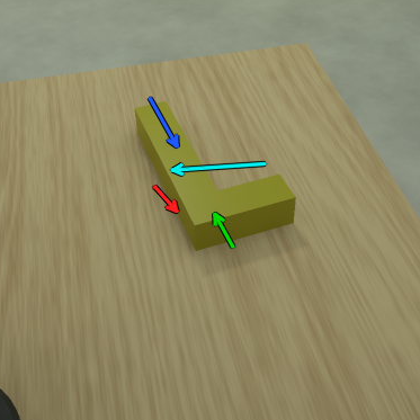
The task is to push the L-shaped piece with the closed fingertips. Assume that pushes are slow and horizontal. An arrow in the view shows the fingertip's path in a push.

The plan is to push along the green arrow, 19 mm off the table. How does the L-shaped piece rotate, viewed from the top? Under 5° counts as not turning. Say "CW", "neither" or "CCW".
neither
